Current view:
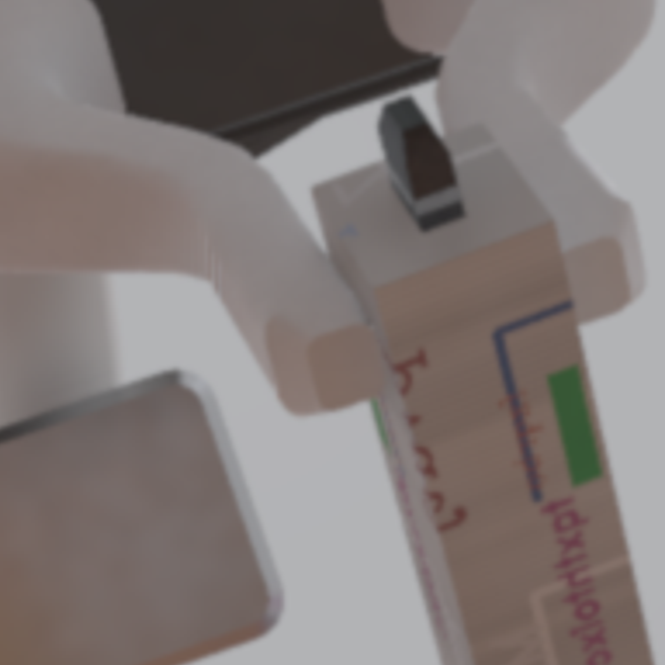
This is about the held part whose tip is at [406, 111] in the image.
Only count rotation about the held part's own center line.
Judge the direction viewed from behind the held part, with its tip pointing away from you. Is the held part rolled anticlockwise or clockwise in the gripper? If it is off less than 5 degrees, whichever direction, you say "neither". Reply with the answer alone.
neither

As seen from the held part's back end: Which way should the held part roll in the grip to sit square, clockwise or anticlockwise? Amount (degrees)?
0 degrees
